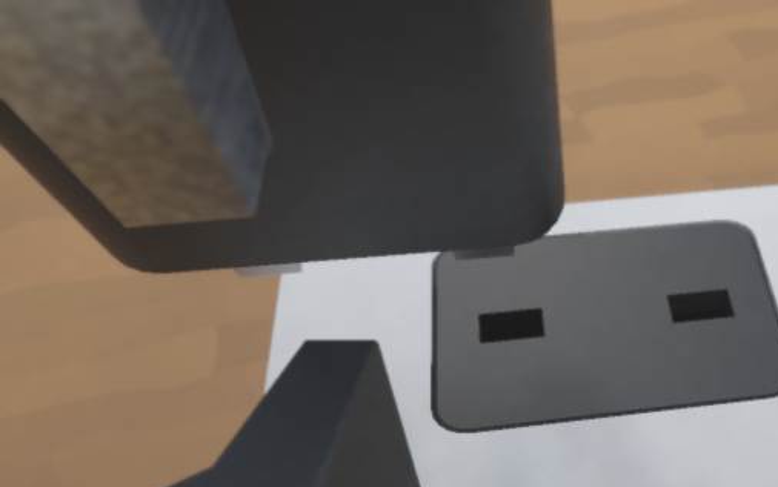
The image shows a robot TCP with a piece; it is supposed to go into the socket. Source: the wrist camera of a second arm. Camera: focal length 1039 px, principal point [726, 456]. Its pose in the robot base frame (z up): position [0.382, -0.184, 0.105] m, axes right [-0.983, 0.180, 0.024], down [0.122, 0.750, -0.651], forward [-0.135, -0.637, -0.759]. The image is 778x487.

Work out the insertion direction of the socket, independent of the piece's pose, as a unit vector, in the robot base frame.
[0.00, 0.00, -1.00]

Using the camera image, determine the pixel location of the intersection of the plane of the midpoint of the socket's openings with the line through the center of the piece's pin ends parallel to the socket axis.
[400, 323]

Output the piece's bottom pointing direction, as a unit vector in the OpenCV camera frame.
[-0.11, 0.27, 0.96]

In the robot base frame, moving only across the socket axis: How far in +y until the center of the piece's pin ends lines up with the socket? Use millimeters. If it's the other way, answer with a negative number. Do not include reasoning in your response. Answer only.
2.3

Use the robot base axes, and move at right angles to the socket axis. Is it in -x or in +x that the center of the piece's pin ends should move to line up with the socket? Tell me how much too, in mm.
23.5 mm -x

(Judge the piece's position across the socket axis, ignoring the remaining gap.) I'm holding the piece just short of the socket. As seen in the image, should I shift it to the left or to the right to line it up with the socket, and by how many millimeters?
To the right, 23.2 mm

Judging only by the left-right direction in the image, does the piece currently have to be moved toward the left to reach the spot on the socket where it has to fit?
No

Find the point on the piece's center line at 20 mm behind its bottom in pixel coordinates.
[332, 148]

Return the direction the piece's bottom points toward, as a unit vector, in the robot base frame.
[0.01, -0.43, -0.90]

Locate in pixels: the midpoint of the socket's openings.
[607, 315]

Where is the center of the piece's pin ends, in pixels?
[379, 251]

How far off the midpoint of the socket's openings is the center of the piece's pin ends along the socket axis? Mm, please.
10.3 mm

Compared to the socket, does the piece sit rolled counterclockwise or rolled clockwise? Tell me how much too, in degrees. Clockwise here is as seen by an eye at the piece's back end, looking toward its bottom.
0.3 degrees clockwise

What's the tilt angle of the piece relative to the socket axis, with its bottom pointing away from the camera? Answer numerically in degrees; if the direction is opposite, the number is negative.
25.5

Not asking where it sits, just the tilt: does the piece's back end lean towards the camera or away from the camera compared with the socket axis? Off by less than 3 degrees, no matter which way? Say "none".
Towards

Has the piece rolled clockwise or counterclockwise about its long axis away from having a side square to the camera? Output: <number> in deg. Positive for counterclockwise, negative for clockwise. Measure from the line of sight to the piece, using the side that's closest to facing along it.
-18.2
